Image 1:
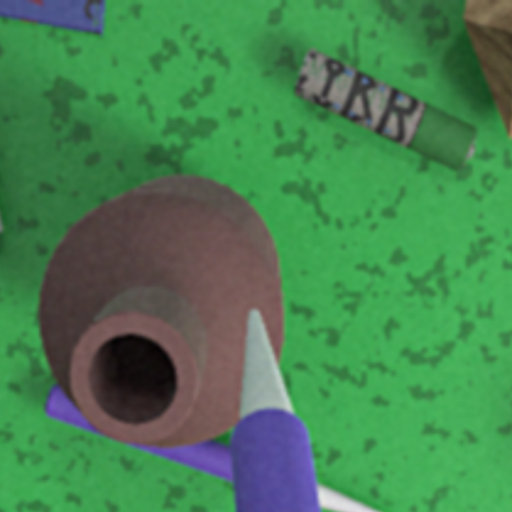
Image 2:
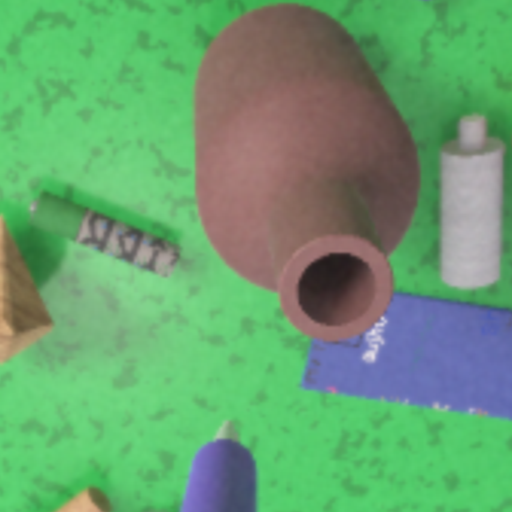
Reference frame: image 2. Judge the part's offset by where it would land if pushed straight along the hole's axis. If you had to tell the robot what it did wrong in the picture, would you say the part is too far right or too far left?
I'd say it's too far left.

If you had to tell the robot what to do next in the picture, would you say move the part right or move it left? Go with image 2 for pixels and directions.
I'd say move it right.

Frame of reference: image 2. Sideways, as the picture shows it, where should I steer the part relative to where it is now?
Further right

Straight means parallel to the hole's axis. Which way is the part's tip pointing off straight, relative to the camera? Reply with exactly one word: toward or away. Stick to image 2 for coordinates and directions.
away

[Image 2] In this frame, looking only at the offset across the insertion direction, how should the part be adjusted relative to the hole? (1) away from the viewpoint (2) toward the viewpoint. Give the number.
2
